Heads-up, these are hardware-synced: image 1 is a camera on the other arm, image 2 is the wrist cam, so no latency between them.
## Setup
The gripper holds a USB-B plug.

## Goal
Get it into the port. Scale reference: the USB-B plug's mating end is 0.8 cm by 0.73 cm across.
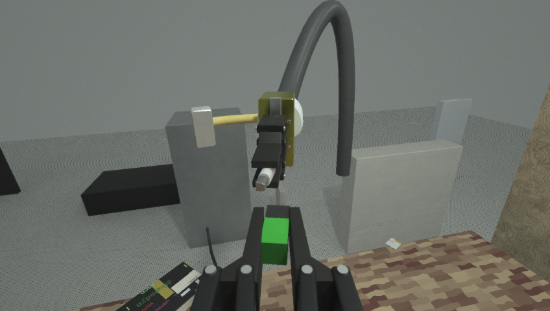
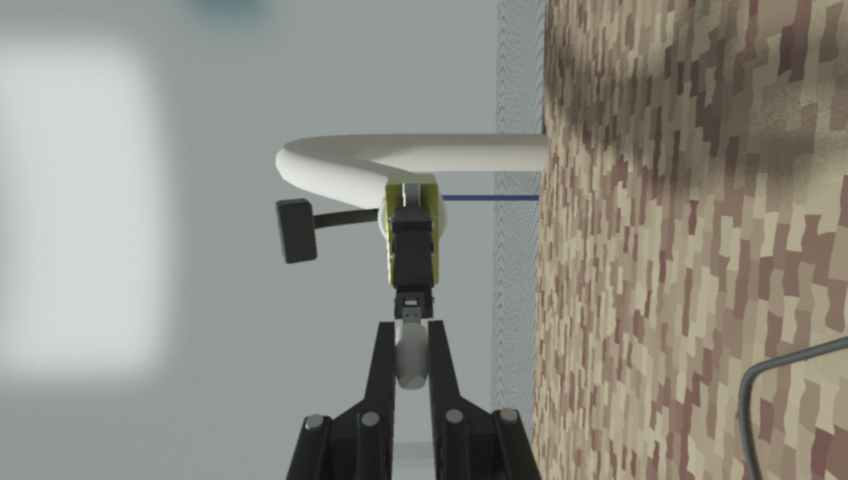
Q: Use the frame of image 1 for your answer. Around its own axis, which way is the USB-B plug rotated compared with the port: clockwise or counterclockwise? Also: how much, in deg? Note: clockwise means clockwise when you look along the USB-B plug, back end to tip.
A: 1° clockwise

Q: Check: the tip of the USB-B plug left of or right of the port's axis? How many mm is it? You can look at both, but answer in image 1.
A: 17 mm left

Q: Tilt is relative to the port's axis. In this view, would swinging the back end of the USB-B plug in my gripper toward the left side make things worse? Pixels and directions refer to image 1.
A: No

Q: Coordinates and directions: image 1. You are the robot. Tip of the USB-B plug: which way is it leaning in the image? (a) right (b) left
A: b

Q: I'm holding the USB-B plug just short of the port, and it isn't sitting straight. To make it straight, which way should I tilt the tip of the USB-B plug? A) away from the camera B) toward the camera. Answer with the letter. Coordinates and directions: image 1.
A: B

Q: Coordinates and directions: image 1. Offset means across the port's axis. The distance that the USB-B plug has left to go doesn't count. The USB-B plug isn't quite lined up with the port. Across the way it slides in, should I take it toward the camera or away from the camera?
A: toward

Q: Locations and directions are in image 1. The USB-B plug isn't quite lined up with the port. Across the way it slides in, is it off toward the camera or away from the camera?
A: away
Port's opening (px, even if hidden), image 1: (278, 215)
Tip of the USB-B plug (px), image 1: (260, 187)
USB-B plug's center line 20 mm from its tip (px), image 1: (266, 175)
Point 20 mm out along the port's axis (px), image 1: (280, 198)
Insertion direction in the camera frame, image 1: [-0.08, 0.40, -0.91]
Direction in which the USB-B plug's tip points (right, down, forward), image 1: [-0.21, 0.39, -0.90]
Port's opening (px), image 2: (410, 303)
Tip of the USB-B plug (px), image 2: (411, 313)
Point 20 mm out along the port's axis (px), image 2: (410, 324)
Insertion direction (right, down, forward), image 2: [-0.04, -0.39, 0.92]
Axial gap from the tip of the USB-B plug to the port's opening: 36 mm
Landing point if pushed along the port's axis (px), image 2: (411, 276)
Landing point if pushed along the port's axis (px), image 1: (252, 214)

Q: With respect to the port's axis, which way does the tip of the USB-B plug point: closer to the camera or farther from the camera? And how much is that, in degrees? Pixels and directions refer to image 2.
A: 7° closer

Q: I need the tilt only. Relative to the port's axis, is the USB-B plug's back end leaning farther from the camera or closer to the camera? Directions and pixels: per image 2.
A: Farther
